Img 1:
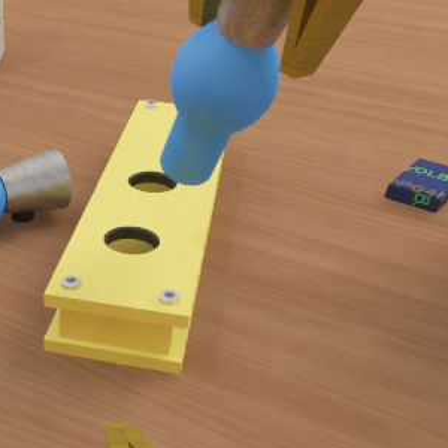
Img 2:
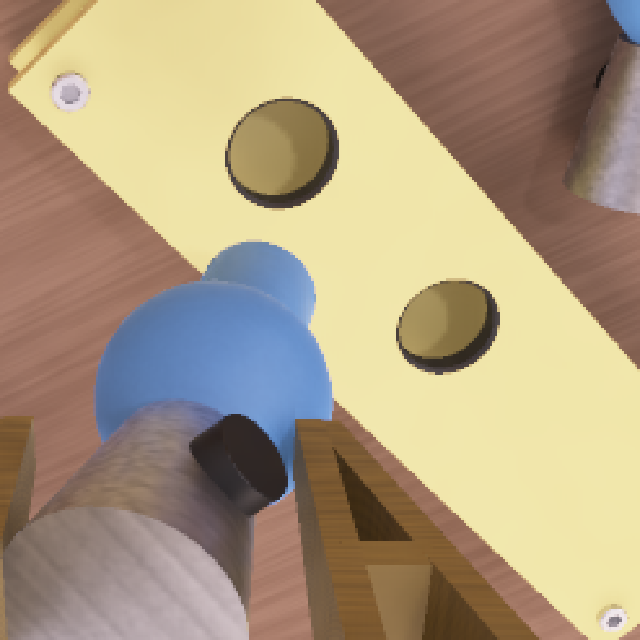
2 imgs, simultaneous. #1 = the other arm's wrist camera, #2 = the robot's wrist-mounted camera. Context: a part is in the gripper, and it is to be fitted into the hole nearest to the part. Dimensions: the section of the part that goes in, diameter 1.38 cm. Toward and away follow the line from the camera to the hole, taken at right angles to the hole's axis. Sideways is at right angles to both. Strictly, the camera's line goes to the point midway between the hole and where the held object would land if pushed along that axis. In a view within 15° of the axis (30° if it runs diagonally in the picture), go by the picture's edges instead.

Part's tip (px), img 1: (185, 167)
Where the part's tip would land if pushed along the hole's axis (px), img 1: (175, 241)
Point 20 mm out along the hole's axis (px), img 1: (137, 170)
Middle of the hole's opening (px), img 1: (131, 239)
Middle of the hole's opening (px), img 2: (282, 154)
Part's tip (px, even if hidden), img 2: (258, 292)
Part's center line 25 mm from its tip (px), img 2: (215, 393)
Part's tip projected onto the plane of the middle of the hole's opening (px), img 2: (230, 224)
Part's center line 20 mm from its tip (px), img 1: (214, 101)
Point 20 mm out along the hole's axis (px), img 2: (316, 210)
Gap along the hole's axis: 21 mm
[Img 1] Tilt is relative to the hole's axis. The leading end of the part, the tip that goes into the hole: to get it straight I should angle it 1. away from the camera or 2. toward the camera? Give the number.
2
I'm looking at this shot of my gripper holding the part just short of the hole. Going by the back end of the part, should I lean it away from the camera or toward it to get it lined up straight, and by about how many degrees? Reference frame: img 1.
Away from the camera, 16°
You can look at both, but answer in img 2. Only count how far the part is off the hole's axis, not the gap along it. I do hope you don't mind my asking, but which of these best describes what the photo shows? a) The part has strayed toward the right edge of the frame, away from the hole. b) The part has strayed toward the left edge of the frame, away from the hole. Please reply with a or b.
b
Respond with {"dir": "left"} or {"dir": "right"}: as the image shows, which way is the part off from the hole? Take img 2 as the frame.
{"dir": "left"}
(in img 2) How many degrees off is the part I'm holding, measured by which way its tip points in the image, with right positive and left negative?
18°
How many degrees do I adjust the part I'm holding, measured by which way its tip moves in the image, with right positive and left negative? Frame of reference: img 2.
-18°
